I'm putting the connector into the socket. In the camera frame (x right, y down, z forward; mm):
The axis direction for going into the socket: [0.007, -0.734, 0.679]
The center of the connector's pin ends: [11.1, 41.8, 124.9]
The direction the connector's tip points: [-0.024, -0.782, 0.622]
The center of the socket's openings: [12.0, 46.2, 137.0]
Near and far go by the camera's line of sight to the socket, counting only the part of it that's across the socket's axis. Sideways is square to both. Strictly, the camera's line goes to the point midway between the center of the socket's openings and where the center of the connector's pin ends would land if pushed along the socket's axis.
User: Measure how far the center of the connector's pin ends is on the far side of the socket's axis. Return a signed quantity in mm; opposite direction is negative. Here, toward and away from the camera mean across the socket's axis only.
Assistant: -12.0

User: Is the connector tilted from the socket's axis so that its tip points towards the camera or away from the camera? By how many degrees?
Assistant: towards, 4.4°

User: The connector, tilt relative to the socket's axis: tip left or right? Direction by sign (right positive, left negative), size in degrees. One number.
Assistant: -1.4
